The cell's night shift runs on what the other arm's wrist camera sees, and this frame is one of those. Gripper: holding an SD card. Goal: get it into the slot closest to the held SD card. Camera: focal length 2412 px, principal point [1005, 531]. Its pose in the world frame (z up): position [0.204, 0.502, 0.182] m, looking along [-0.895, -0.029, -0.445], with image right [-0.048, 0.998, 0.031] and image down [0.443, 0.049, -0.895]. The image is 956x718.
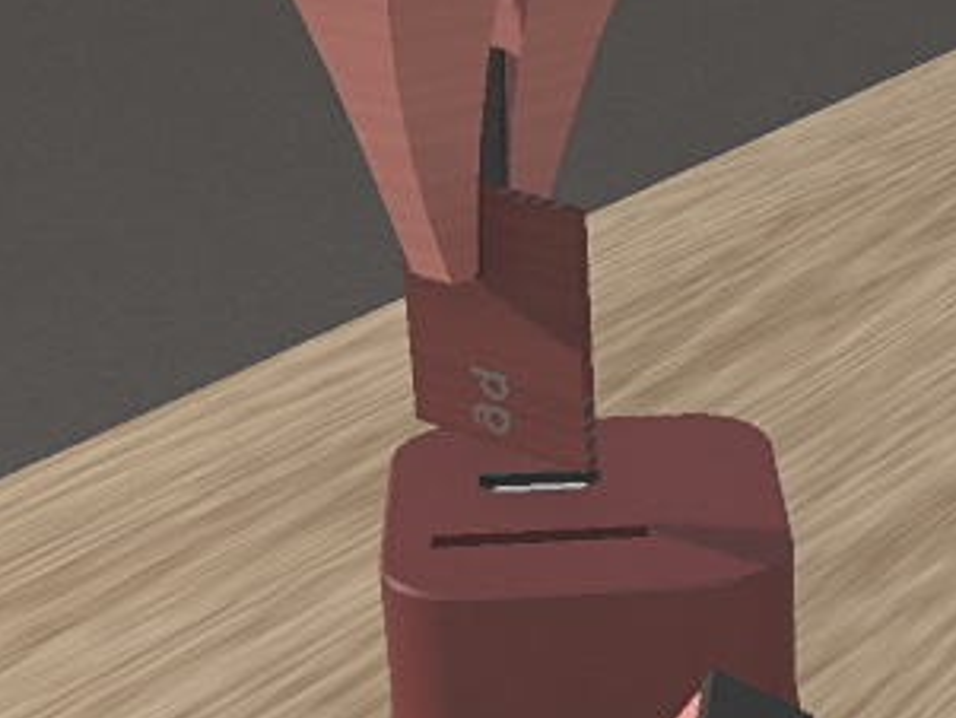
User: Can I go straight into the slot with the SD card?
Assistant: No. Swing the SD card's rear end 5° further from the camera, pivoting on its lower end. Turn it 37° anticlockwise, as seen from its rear end. Shift the SD card 3 mm to the right. Then guide it straight in.
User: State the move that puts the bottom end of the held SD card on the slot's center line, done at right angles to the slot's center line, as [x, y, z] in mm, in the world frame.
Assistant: [-0.9, 3.1, 0.0]
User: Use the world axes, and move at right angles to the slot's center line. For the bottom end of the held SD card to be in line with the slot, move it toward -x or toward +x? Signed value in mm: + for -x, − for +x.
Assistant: 1
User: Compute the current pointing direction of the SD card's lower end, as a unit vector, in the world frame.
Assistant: [-0.09, -0.02, -1.00]
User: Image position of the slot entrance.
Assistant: [540, 536]
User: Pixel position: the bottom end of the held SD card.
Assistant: [505, 443]
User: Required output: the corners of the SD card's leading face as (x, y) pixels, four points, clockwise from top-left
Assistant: [416, 420], [427, 413], [597, 467], [586, 475]
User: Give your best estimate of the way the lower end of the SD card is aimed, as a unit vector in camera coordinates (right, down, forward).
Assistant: [-0.05, 0.85, 0.52]
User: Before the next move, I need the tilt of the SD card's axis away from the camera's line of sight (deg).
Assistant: 60
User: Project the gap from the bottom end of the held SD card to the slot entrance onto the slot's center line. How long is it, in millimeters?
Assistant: 12 mm
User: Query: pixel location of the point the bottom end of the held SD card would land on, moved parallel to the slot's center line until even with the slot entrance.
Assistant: [512, 538]
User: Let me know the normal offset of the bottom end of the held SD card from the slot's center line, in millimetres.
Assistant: 3
